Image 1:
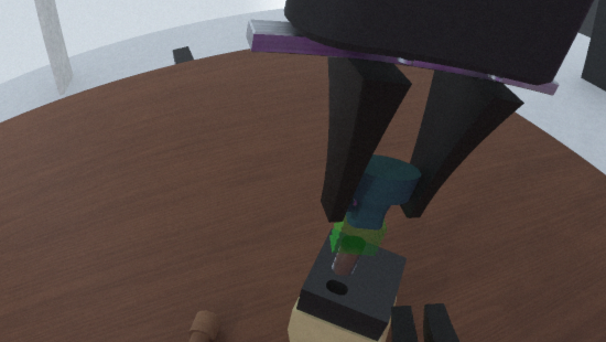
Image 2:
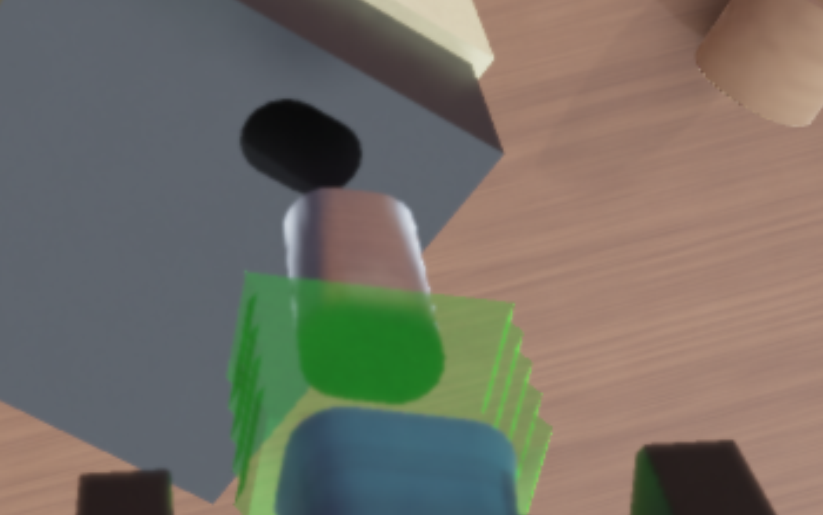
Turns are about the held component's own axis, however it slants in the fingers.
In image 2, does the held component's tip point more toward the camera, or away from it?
away

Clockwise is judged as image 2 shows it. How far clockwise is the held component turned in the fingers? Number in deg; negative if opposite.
11

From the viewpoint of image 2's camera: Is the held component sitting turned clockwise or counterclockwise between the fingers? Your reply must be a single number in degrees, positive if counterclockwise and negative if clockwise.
-11
